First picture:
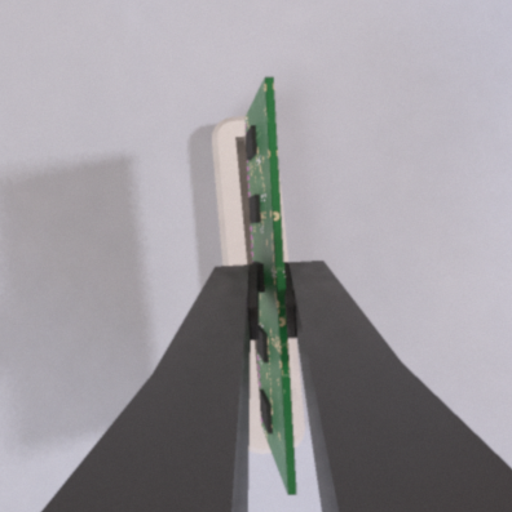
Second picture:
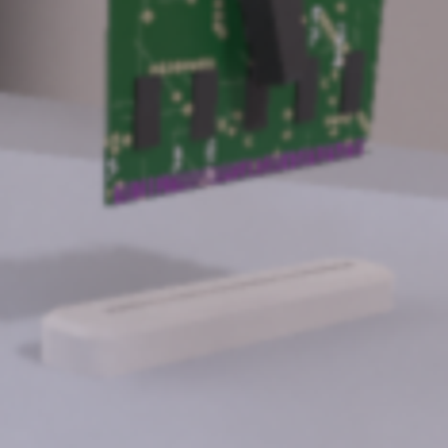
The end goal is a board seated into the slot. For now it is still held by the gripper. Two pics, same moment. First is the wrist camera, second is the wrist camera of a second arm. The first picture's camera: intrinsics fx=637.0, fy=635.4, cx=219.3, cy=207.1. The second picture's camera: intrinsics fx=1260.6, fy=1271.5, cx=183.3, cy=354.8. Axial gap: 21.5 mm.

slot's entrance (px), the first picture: (252, 270)
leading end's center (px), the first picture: (255, 270)
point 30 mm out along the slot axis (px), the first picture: (257, 268)
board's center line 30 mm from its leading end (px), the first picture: (273, 279)
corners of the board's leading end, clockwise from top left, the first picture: (244, 123), (251, 123), (267, 418), (260, 418)
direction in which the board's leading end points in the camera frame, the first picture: [-0.05, 0.04, 1.00]
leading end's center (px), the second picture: (248, 178)
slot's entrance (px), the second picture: (241, 285)
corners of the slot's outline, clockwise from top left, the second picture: (101, 309), (347, 262), (357, 265), (111, 312)
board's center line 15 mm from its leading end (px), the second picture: (252, 102)
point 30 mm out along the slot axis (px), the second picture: (251, 134)
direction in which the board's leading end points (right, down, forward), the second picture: [-0.04, 0.92, 0.38]
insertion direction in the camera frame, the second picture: [-0.05, 0.96, 0.29]
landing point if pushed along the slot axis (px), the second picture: (240, 285)
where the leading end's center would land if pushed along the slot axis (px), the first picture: (252, 270)
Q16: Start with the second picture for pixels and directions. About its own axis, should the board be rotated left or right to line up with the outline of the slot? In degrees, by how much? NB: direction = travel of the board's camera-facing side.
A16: right, 2°
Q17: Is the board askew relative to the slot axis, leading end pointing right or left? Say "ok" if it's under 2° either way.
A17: ok
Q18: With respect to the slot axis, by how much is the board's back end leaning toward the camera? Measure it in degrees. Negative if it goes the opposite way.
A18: 6
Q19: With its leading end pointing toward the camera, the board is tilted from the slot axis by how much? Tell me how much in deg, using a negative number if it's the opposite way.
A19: -6
